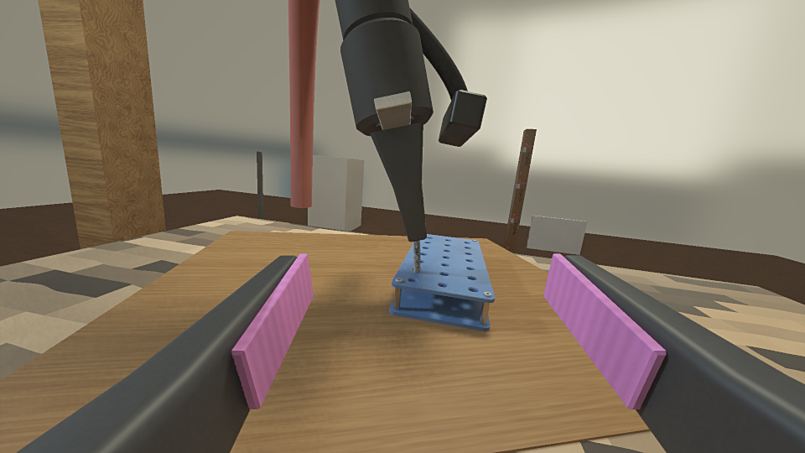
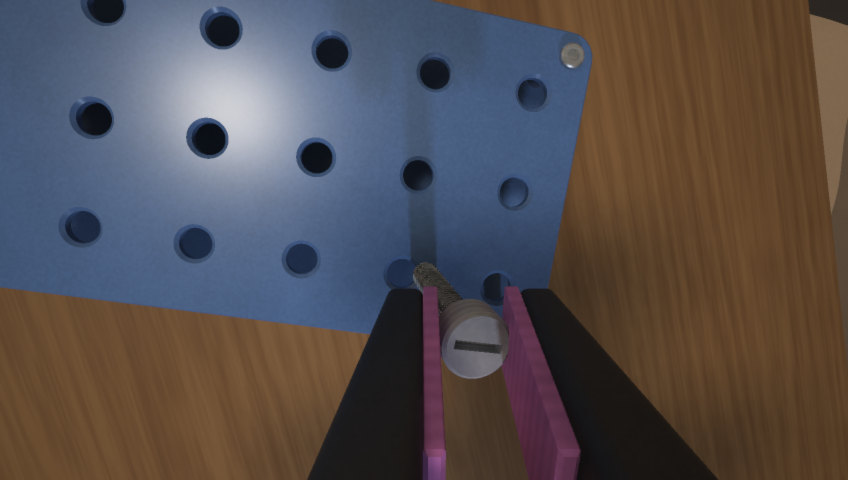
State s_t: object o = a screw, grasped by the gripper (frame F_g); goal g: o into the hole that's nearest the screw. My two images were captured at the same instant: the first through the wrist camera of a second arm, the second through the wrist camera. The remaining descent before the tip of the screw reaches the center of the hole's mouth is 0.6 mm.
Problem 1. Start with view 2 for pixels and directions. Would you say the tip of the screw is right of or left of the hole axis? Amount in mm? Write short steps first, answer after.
Tip at (424, 274), hole at (402, 274)
Gap along the axis ≈ 0.6 mm
Pushed straight in, it lands at (424, 273)
Its miss has a component of 22.4 px right
Scale that way ≈ 4.32 px/mm
Offset = 22.4 / 4.32 = 5.2 mm
Final answer: right, 5.2 mm

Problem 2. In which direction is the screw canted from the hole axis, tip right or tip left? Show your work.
Tip at (424, 274)
30 mm back along its center line: (463, 326)
If it were straight, that would be at (446, 307)
The difference has a component of 17.1 px right
At about 5.84 px/mm, that's 17.1 / 5.84 = 2.9 mm
Its tail end leans asin(2.9 / 30) = 6° that way, so its tip points left
Final answer: left

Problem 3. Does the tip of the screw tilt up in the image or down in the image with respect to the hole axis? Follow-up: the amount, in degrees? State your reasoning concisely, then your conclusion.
Tip at (424, 274)
30 mm back along its center line: (463, 326)
If it were straight, that would be at (446, 307)
The difference has a component of 20.8 px down in the image
At about 5.78 px/mm, that's 20.8 / 5.78 = 3.6 mm
Its tail end leans asin(3.6 / 30) = 7° that way, so its tip points up in the image
Final answer: up, 7°
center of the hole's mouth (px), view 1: (417, 269)
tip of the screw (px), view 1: (417, 271)
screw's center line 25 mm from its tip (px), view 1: (416, 243)
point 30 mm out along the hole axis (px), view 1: (420, 235)
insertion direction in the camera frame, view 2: [-0.12, -0.11, 0.99]
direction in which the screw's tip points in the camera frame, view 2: [-0.22, -0.23, 0.95]
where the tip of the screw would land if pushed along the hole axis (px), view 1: (417, 272)

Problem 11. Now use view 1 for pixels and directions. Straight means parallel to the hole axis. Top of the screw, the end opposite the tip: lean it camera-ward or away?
Away
